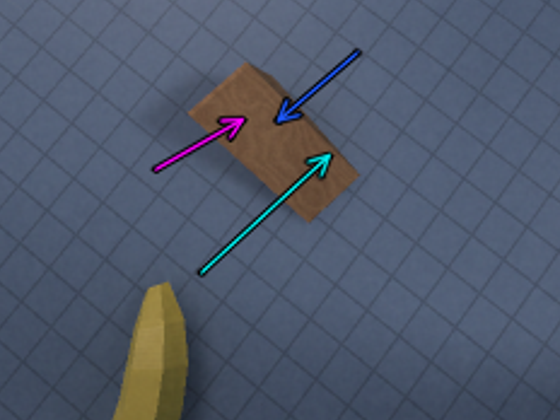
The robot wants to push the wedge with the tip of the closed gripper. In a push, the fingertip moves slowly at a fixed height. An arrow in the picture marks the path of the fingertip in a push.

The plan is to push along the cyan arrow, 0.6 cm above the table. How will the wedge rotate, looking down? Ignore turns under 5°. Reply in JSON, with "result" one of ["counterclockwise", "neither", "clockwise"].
{"result": "counterclockwise"}
